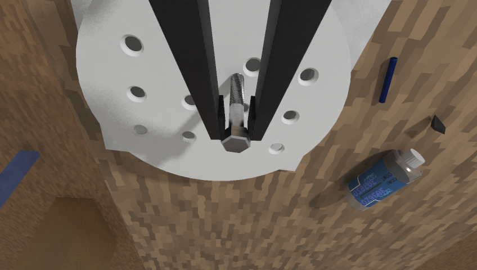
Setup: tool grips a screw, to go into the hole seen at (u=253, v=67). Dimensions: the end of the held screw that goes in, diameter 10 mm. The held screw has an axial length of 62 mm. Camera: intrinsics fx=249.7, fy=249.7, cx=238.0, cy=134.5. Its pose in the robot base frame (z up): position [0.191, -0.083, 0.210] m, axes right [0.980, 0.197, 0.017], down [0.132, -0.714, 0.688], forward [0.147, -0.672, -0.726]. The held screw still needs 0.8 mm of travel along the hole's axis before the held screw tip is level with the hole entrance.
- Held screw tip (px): (237, 77)
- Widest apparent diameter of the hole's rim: 16 px
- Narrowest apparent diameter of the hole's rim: 14 px
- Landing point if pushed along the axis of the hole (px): (237, 77)
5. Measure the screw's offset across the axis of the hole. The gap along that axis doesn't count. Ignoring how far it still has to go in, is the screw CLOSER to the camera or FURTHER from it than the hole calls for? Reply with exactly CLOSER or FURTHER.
FURTHER
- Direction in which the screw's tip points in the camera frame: [0.01, -0.78, 0.63]
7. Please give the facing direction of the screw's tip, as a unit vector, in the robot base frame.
[0.00, 0.14, -0.99]
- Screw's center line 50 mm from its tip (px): (236, 129)
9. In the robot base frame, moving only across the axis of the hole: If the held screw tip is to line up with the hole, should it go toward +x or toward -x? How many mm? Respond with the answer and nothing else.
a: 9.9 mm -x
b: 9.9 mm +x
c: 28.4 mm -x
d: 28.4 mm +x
b
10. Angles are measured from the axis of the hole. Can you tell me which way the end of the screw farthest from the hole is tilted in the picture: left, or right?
Left
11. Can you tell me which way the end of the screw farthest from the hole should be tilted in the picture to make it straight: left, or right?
Right
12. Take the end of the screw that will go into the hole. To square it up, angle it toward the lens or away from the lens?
Away from the lens
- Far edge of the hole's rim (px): (253, 74)
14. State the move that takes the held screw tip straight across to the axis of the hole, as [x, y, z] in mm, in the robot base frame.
[9.9, 10.2, 0.0]
